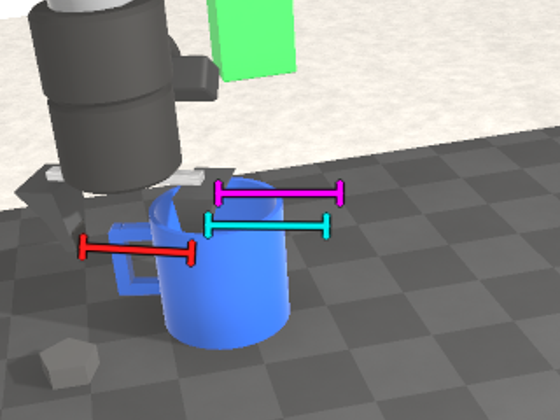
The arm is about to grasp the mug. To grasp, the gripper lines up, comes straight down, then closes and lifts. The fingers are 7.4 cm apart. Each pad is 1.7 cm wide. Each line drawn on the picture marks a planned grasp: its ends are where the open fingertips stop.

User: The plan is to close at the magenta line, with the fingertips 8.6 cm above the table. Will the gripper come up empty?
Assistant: Yes
